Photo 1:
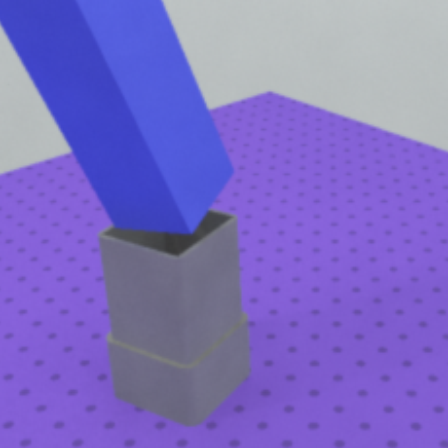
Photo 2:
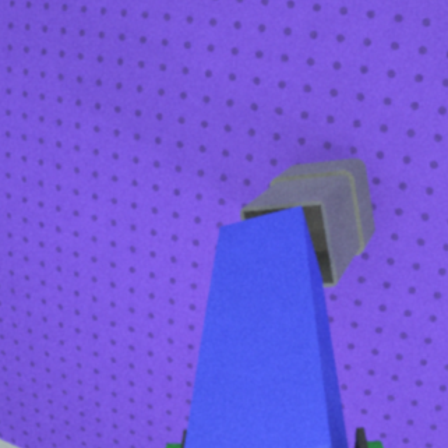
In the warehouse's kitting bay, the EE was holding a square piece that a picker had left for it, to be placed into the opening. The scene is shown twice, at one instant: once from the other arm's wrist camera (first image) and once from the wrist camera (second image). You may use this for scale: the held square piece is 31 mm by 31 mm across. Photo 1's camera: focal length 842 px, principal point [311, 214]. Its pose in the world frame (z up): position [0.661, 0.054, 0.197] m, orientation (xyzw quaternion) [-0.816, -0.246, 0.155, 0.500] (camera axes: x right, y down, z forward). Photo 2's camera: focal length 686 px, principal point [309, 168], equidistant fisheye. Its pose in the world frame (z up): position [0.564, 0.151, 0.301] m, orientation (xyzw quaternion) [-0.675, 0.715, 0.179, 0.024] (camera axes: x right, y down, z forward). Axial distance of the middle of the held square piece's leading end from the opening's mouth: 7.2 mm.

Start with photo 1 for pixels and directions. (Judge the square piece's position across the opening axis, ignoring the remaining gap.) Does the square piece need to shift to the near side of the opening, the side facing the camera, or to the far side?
near
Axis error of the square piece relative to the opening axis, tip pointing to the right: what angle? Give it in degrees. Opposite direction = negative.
+17
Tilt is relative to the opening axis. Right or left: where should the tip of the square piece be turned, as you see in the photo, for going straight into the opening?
left
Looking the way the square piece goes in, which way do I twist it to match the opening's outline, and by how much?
Clockwise, 4°
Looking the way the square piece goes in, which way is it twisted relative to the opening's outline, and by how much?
Counterclockwise, 4°
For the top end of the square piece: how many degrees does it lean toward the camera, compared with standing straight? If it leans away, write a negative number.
+9°
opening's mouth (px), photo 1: [168, 225]
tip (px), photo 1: [176, 201]
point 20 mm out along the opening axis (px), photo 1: [163, 170]
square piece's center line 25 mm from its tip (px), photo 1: [147, 142]
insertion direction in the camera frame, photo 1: [0.01, 0.89, 0.45]
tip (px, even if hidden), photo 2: [271, 252]
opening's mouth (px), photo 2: [288, 247]
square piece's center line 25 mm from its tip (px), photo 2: [272, 282]
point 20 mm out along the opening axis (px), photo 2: [271, 265]
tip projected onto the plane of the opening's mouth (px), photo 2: [277, 245]
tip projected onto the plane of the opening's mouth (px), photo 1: [178, 220]
